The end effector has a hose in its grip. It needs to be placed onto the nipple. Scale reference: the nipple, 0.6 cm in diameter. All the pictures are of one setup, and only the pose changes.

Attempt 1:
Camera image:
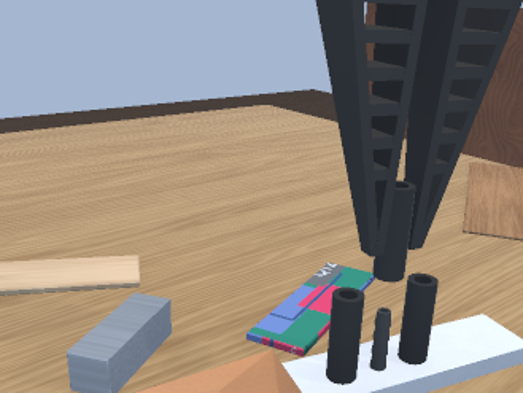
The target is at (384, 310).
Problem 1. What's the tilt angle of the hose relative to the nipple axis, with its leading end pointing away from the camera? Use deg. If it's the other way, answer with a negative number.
0

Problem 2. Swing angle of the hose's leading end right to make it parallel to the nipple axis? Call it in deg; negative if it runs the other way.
0

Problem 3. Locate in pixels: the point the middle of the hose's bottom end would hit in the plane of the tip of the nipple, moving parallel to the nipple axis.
(384, 310)

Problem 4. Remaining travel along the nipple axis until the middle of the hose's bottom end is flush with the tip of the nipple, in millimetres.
13.2 mm

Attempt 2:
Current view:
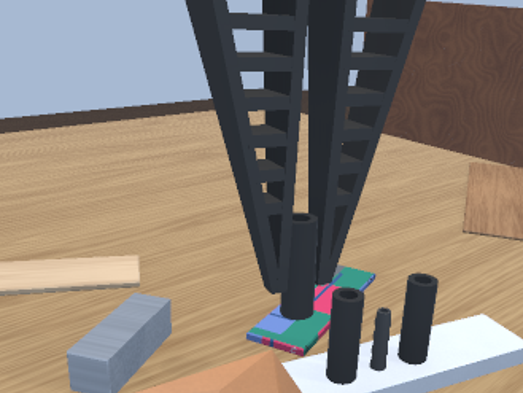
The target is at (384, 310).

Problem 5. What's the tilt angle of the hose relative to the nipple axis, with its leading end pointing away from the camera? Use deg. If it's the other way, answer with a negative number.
-2

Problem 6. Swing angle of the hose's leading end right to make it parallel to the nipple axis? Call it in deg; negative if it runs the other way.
-1

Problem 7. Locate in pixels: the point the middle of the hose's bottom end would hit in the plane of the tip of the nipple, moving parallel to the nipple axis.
(295, 328)

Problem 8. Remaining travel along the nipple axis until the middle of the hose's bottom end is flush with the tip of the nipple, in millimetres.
5.6 mm

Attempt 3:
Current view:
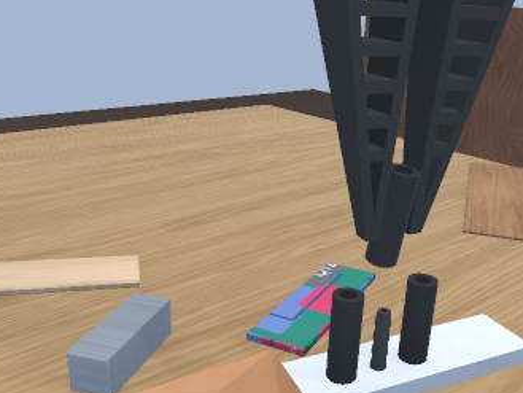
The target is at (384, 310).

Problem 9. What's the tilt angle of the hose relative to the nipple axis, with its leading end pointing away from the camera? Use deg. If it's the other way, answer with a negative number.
4

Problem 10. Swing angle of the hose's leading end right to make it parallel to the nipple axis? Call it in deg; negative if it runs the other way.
7

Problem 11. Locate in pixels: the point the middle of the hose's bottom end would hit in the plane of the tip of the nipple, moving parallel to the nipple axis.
(374, 314)

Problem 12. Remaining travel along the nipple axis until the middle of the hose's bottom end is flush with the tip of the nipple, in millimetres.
20.1 mm

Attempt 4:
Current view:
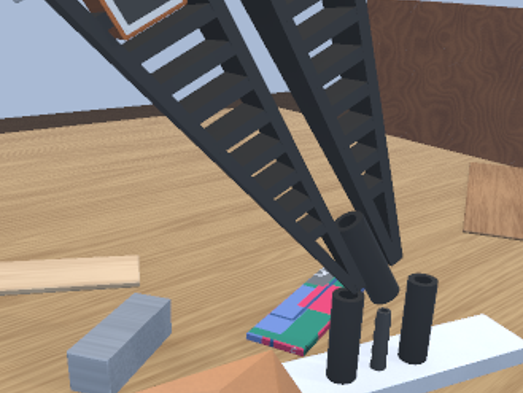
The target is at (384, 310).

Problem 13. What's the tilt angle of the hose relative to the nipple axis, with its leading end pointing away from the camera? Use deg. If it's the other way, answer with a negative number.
15

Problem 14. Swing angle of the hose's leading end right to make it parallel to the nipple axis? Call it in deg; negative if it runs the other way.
-27

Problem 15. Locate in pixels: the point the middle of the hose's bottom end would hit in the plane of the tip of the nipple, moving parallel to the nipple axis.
(383, 312)

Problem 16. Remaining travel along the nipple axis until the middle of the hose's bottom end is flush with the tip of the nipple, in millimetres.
6.8 mm

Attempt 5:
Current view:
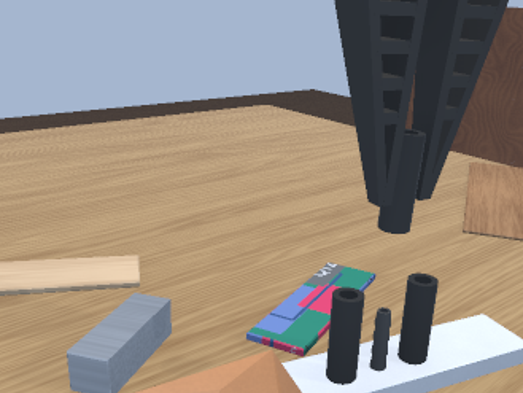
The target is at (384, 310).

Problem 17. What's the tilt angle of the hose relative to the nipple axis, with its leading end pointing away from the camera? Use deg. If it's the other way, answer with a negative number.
-2

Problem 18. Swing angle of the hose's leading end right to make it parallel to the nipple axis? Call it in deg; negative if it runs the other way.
2

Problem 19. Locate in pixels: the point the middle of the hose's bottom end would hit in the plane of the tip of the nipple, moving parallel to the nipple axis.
(383, 310)

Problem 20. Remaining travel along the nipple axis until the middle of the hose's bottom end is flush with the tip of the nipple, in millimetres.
30.0 mm

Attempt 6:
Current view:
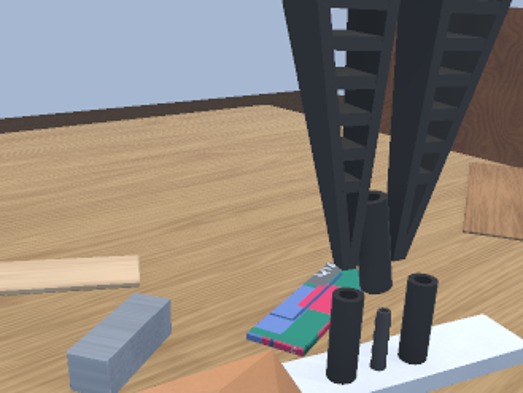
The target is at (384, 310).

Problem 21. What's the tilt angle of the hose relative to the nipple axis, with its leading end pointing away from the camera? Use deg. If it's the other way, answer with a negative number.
6

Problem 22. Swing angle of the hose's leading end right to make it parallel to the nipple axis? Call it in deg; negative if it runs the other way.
-9

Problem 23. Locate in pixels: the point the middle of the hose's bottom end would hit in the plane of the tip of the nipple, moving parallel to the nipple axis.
(372, 318)

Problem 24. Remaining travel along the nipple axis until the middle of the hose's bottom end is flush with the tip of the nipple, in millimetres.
12.1 mm

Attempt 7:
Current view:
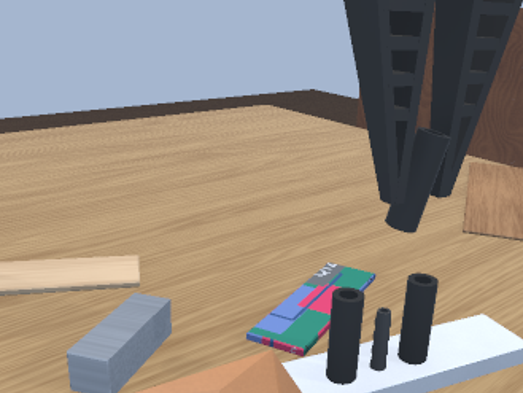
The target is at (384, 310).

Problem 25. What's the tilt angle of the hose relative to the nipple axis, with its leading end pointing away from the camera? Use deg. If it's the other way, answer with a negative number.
-4

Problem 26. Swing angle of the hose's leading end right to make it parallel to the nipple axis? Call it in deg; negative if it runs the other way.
12

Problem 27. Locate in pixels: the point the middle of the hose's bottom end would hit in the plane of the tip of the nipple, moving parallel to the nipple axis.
(390, 311)

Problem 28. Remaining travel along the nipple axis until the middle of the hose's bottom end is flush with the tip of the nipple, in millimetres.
31.1 mm

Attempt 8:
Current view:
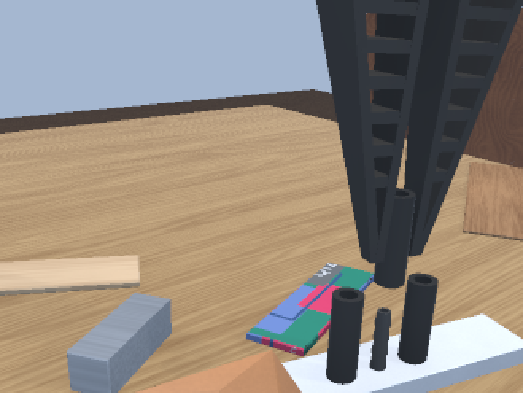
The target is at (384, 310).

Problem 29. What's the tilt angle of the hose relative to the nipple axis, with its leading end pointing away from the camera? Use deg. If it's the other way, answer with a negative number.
1

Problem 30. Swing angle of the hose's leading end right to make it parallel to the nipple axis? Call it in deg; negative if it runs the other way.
0

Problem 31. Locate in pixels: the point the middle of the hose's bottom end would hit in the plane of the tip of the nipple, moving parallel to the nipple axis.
(385, 308)

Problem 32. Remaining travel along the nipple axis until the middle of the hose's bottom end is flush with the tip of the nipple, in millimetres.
10.1 mm
